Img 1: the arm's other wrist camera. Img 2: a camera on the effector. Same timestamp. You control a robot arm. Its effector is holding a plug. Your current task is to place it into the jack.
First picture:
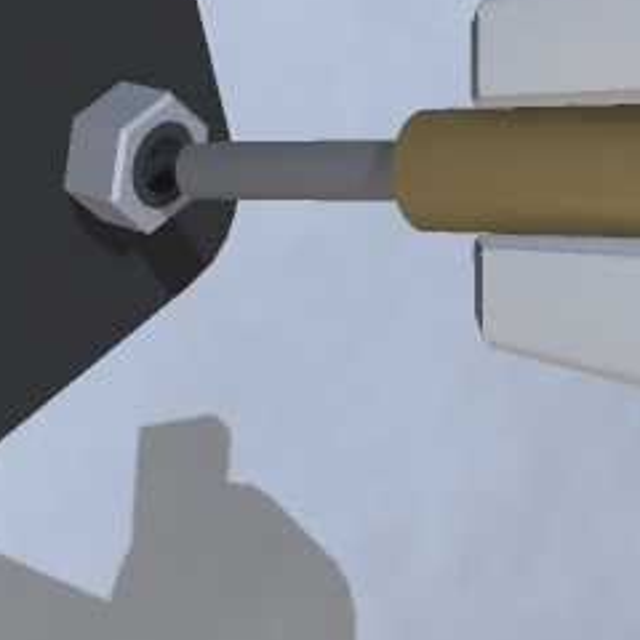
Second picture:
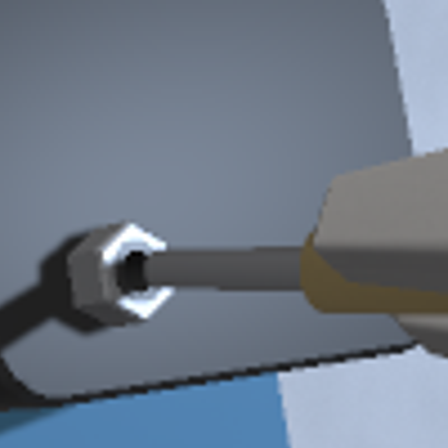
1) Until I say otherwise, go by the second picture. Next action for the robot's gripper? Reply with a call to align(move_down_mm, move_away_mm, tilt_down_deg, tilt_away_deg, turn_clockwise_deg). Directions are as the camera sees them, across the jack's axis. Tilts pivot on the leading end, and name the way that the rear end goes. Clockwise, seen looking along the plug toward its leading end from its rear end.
align(0.0, 0.0, -9, -8, 0)
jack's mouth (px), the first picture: [163, 164]
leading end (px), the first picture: [186, 170]
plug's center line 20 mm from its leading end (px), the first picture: [457, 170]
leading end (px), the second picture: [152, 269]
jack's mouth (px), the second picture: [138, 271]
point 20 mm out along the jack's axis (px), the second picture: [301, 240]
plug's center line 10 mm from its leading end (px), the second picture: [243, 269]
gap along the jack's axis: 2 mm
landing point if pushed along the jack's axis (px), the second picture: [138, 271]
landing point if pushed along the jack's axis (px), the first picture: [164, 164]
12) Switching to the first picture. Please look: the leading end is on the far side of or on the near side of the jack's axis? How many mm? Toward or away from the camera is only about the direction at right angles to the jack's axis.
0 mm
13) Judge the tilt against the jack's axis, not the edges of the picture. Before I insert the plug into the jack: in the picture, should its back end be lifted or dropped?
Dropped
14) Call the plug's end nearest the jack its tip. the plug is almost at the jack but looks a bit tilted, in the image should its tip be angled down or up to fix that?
its tip should be angled up.
